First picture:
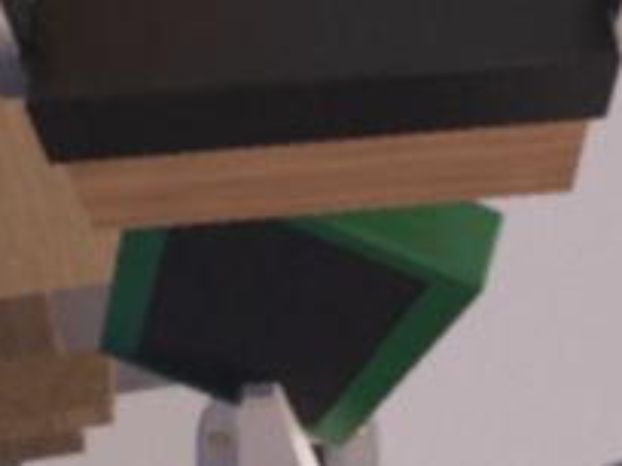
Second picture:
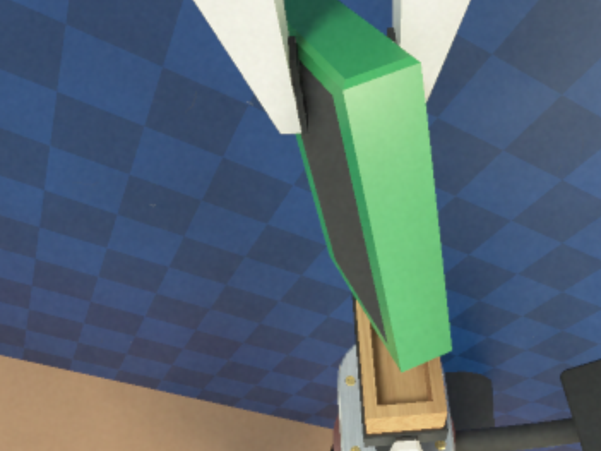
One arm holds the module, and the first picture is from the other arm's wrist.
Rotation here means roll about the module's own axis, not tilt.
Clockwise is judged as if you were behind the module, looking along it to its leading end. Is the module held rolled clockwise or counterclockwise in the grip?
Counterclockwise
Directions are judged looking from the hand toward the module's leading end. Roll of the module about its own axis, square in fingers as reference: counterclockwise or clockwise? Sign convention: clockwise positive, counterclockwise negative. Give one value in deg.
-19
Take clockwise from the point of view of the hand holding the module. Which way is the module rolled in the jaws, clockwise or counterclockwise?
Counterclockwise
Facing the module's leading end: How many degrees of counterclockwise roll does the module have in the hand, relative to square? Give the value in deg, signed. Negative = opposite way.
-19
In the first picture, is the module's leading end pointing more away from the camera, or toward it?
Toward
